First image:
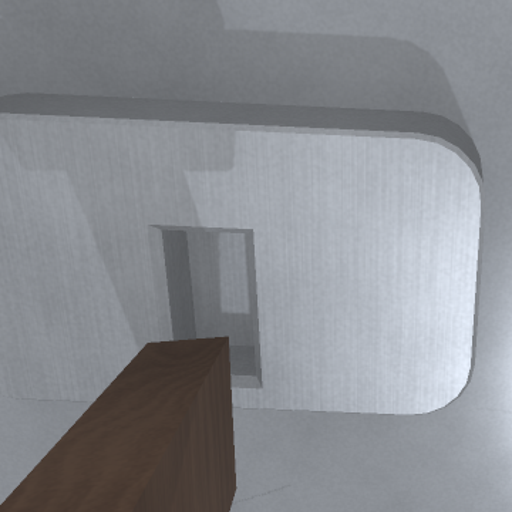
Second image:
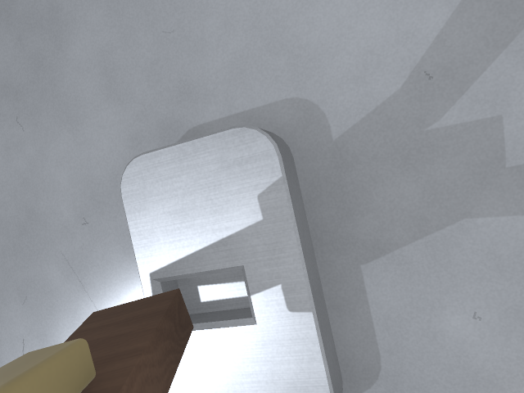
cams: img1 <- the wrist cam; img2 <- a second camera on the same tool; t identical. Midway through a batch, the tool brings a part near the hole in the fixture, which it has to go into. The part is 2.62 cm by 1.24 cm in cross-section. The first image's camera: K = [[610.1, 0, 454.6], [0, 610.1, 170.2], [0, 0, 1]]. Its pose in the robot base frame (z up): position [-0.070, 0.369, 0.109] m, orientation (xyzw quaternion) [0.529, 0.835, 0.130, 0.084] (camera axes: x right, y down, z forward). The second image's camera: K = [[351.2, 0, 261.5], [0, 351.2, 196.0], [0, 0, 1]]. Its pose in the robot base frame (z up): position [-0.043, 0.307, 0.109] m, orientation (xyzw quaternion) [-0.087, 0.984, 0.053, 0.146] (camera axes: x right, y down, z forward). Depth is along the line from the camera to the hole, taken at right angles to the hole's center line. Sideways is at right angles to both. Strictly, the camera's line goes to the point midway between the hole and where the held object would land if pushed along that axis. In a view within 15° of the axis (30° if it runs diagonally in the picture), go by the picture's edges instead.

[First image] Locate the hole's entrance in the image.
[207, 310]
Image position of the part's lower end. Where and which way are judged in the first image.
[194, 414]
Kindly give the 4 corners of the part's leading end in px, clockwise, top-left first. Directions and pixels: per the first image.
[155, 345], [224, 340], [231, 480], [164, 488]
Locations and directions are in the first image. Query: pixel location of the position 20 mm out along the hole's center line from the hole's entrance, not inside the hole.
[152, 384]
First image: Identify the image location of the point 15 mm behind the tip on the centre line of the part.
[168, 463]
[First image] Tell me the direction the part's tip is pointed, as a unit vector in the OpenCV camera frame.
[-0.18, -0.07, 0.98]
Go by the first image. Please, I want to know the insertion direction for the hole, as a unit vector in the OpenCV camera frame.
[0.00, -0.31, 0.95]
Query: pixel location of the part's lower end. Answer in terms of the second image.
[144, 317]
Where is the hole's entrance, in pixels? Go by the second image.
[202, 301]
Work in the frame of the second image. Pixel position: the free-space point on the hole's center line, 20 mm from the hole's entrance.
[164, 330]
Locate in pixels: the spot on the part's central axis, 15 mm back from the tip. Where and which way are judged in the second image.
[123, 350]
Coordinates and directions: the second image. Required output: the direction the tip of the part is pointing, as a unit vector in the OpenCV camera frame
[0.03, -0.19, 0.98]
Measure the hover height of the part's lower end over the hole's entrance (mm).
9
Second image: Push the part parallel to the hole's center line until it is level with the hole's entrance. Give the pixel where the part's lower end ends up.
[161, 306]
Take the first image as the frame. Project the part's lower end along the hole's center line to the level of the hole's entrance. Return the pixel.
[214, 381]
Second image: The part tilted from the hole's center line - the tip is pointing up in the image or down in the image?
up
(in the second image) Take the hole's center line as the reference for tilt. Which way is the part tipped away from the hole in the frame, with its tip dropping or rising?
rising
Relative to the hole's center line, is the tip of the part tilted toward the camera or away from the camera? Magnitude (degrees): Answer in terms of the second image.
9° away
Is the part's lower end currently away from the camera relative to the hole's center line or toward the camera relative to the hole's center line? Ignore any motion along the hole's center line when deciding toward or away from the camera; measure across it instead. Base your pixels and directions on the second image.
away
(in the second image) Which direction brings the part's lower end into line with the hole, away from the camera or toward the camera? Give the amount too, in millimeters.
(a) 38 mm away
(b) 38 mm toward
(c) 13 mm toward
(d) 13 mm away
c
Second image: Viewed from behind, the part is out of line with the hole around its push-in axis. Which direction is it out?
Counterclockwise
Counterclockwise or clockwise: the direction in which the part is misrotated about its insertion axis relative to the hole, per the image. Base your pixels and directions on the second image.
counterclockwise
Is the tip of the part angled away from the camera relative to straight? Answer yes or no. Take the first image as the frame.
yes
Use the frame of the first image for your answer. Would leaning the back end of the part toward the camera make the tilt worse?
Yes
